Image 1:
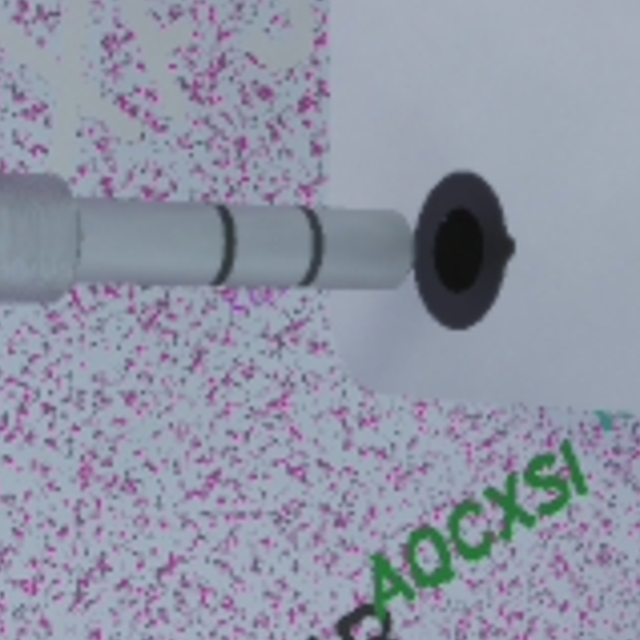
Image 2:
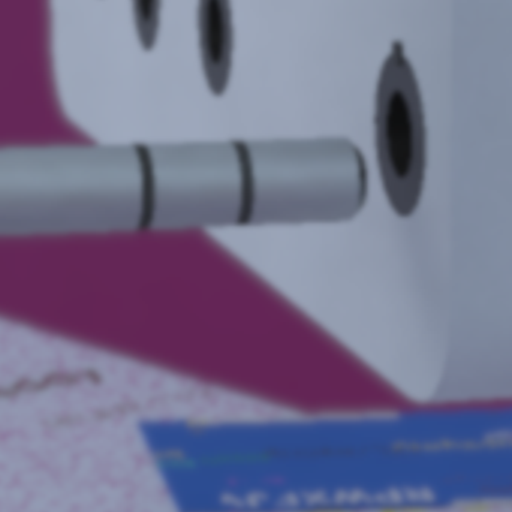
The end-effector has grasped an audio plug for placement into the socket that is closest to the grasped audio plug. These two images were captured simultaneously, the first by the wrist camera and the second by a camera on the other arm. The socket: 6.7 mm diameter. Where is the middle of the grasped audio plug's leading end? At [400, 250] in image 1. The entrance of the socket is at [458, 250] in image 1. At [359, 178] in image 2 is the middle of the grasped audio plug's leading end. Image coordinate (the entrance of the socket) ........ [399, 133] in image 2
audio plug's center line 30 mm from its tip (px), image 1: [52, 239]
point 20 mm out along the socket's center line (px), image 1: [231, 244]
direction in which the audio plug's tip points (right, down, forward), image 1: [0.93, 0.00, 0.38]
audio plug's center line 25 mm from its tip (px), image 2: [33, 190]
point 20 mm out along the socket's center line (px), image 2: [141, 145]
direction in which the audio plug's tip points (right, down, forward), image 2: [0.98, -0.01, 0.19]
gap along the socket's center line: 3 mm
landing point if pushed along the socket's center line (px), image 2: [399, 176]
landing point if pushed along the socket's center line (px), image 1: [434, 251]
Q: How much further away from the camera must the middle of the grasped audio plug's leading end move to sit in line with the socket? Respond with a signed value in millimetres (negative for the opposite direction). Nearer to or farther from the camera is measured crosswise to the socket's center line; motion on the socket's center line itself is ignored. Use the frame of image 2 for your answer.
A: -1
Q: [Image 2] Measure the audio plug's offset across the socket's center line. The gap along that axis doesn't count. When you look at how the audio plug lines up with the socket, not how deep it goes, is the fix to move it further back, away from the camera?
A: No
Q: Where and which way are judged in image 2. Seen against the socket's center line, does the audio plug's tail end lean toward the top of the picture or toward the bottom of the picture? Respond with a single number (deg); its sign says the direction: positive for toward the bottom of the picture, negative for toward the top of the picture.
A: -1
